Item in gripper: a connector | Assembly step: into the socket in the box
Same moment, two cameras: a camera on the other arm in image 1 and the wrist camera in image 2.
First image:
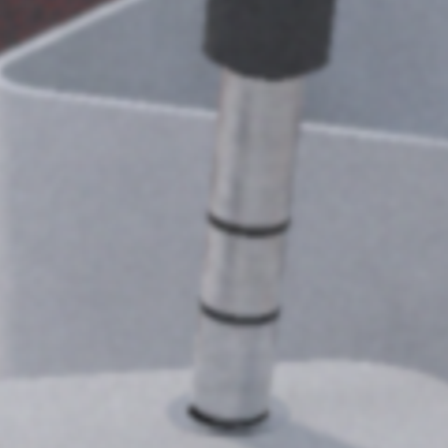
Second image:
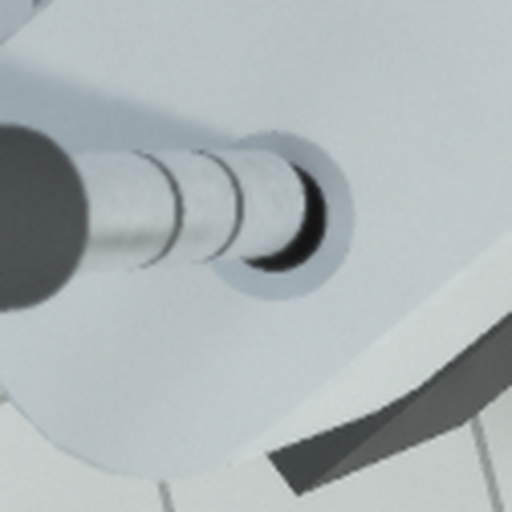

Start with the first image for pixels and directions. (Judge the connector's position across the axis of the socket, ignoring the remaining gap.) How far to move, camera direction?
1 mm away from the camera.
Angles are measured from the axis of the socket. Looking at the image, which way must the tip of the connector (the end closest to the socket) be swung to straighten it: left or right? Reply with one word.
right
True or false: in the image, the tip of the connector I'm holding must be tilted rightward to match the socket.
True
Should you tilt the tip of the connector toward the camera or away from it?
toward
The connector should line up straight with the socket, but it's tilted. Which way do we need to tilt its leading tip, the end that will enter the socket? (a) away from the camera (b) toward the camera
b
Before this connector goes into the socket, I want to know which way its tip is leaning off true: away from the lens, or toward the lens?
Away from the lens
